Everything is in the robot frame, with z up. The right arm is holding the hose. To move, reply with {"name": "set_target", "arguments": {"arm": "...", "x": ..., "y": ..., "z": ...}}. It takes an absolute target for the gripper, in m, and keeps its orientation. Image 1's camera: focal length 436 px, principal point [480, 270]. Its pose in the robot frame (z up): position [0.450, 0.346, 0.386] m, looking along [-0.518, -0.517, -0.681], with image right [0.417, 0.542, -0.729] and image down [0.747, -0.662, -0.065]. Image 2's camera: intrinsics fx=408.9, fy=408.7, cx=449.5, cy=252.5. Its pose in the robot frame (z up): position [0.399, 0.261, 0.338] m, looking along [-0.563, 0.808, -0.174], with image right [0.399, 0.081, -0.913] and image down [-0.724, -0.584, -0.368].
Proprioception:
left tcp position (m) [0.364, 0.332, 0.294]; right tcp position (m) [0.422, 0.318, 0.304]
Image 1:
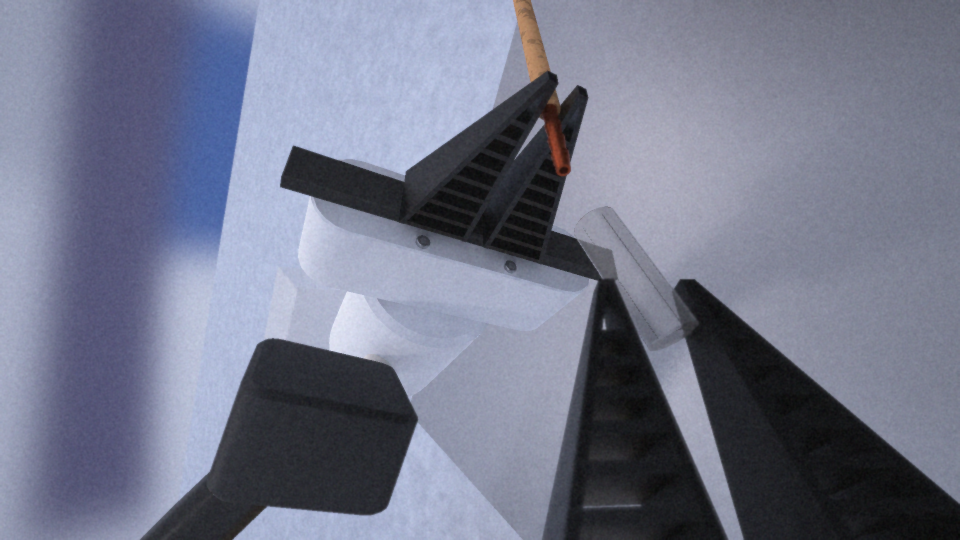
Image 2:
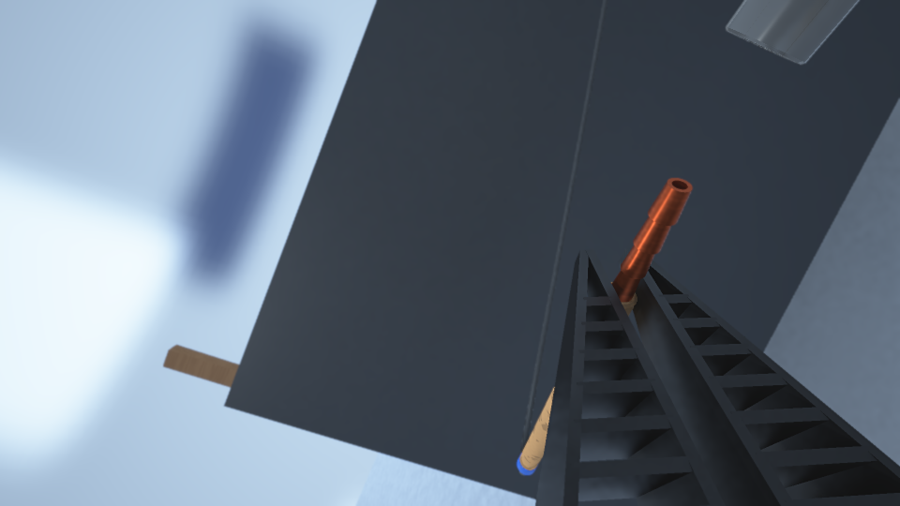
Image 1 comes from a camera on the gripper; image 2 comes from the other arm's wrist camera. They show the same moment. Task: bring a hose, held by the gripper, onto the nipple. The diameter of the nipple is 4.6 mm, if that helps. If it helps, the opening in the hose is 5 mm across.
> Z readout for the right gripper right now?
0.304

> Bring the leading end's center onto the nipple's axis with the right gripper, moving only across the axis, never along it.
{"name": "set_target", "arguments": {"arm": "right", "x": 0.421, "y": 0.315, "z": 0.306}}
